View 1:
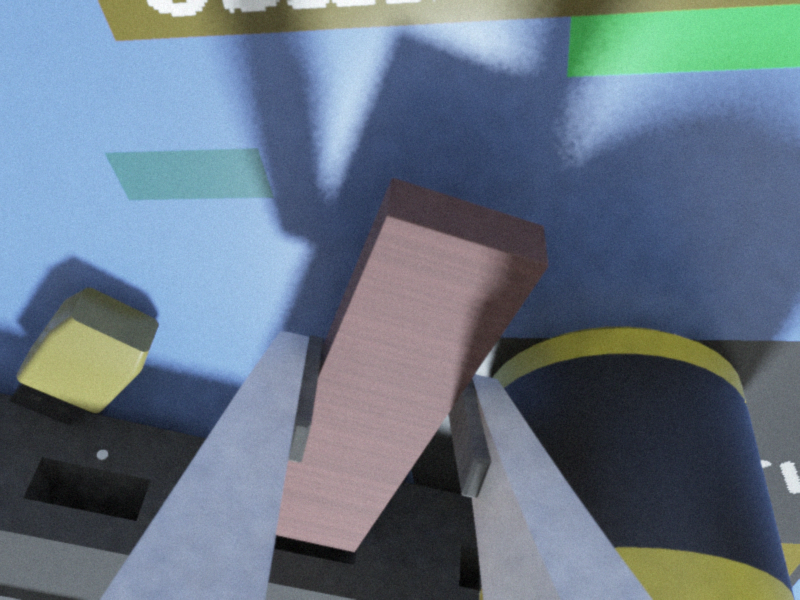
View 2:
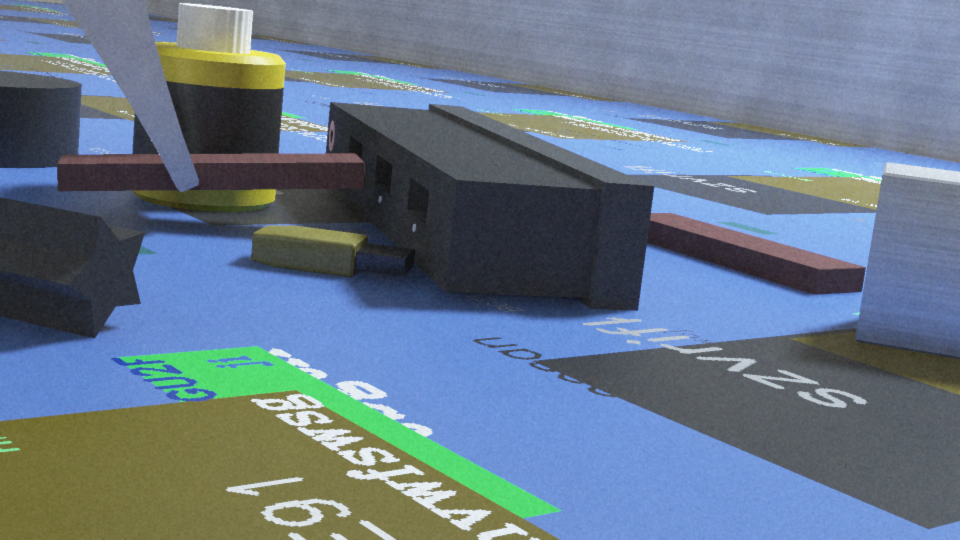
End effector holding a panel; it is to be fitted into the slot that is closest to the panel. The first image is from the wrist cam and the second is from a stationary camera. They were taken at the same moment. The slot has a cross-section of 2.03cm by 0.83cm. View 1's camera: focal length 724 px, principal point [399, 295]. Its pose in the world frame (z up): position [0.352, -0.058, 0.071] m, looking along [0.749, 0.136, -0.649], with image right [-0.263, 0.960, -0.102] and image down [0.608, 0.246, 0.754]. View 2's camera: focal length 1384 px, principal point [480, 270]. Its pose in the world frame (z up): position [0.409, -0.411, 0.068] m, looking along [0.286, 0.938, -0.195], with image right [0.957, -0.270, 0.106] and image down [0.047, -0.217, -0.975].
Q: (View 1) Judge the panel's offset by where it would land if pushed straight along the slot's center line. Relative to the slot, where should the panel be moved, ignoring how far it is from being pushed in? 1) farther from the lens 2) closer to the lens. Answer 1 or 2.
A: 1
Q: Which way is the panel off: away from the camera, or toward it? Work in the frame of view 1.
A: toward
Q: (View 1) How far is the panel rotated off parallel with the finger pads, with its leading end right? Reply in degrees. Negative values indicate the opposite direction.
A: -4
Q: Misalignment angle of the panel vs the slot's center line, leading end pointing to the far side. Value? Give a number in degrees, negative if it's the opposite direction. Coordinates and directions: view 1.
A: -5
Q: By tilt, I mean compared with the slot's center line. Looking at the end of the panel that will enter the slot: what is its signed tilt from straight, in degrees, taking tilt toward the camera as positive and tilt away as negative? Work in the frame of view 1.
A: 5°
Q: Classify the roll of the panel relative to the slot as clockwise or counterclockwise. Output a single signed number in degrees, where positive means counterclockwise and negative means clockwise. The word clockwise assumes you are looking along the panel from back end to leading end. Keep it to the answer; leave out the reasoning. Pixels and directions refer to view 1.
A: 1
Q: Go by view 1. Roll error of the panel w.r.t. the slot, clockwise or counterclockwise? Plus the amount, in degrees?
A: 1° counterclockwise
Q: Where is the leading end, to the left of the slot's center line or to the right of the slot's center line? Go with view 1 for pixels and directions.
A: Left
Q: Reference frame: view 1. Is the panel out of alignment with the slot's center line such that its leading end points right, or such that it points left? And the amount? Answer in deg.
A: 2° left
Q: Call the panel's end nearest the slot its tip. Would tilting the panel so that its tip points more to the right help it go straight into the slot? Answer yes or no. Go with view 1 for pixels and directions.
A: yes
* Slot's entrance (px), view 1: [306, 533]
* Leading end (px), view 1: [307, 523]
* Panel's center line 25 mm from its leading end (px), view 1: [343, 456]
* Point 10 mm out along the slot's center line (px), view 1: [315, 514]
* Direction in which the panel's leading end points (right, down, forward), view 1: [-0.32, 0.65, 0.68]
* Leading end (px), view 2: [360, 170]
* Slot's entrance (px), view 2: [383, 174]
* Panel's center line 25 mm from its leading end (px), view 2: [266, 171]
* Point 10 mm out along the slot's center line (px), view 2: [347, 172]
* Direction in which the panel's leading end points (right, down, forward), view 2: [0.98, -0.02, 0.22]
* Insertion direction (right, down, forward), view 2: [0.96, 0.05, 0.29]
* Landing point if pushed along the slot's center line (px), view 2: [384, 172]
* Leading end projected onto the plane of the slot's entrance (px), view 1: [301, 536]
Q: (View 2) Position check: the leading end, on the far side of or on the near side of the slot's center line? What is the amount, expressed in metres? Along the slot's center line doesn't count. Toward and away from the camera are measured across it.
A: 0.001 m to the near side
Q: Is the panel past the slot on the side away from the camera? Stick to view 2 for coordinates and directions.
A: No
